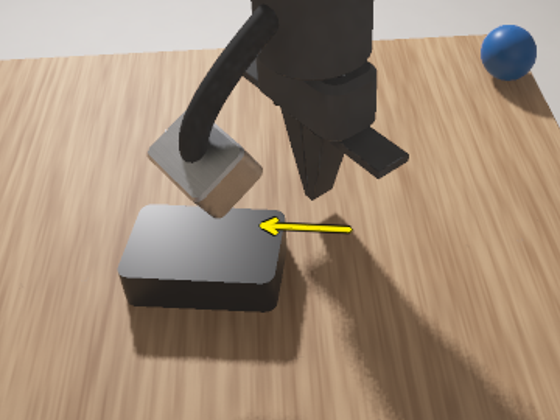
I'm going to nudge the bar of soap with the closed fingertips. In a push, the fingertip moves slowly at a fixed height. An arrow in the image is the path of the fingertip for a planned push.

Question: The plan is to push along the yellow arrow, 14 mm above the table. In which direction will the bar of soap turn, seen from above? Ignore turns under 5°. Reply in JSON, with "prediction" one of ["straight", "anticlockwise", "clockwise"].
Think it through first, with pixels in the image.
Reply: The push goes from (349, 229) to (263, 225).
In the image, it goes mostly left.
The center of mass is at (207, 256).
The push's line passes above the center of mass.
Pushing left, above the center of mass, turns it counterclockwise.
Answer: {"prediction": "anticlockwise"}
